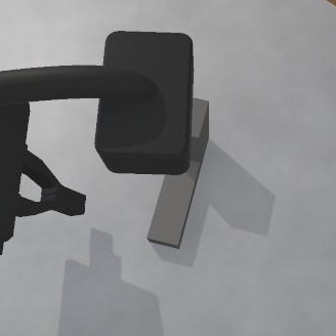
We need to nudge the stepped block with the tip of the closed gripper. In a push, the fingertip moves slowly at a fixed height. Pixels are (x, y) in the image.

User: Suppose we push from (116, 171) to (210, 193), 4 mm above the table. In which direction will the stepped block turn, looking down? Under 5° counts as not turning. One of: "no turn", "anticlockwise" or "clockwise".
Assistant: anticlockwise
